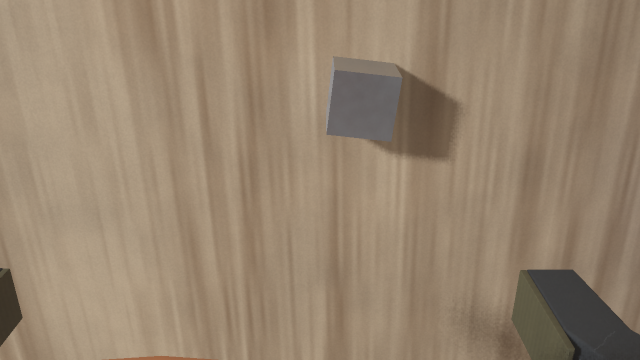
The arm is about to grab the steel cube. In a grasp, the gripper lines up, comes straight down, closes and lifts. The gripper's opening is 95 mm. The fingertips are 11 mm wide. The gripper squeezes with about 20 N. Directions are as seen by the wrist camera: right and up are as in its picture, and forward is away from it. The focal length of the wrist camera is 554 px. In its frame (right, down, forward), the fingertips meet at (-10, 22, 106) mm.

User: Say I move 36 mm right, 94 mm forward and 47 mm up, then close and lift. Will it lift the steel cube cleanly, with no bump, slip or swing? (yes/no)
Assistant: yes

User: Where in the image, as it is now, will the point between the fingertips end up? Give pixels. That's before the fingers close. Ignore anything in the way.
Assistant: (390, 110)

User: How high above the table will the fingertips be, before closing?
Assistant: 4 mm

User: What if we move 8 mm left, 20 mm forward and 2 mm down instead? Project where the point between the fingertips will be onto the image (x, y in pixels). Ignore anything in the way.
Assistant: (240, 283)

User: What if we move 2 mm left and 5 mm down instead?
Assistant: (257, 319)

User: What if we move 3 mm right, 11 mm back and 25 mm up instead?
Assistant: (275, 161)

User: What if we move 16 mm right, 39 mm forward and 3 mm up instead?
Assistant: (343, 252)

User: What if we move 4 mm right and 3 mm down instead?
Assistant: (289, 307)
